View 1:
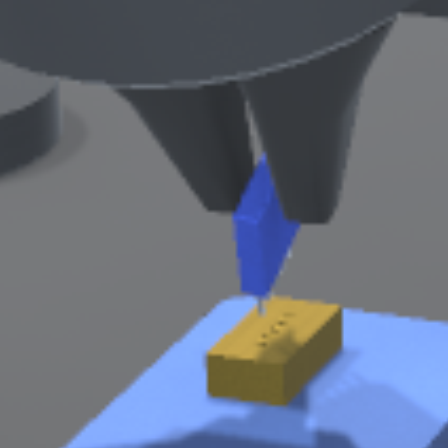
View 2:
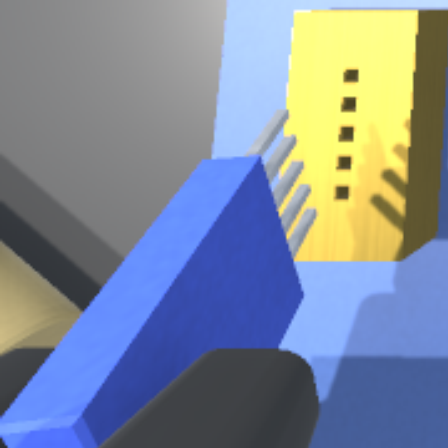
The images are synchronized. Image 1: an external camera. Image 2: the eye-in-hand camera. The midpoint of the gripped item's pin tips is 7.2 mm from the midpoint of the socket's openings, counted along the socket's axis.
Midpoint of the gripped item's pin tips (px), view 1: (275, 284)
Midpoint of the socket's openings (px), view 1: (274, 329)
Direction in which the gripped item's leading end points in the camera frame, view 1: [0.00, 0.57, 0.82]
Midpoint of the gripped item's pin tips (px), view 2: (298, 163)
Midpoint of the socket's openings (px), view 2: (346, 133)
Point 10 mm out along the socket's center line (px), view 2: (265, 160)
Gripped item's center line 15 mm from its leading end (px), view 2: (187, 343)
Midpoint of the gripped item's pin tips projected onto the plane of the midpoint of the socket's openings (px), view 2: (352, 144)
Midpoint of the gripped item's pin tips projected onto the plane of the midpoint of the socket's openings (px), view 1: (276, 332)

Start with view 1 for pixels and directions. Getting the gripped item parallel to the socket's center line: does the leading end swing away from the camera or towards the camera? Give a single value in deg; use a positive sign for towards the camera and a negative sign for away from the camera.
32

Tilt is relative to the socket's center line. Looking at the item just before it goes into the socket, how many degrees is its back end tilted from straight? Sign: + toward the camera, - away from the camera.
+32°

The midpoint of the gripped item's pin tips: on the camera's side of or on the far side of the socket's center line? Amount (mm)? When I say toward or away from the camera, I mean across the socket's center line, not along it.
Camera's side, 1.1 mm

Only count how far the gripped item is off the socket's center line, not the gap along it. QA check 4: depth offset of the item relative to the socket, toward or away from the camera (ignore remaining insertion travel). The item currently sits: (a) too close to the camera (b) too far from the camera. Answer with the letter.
a
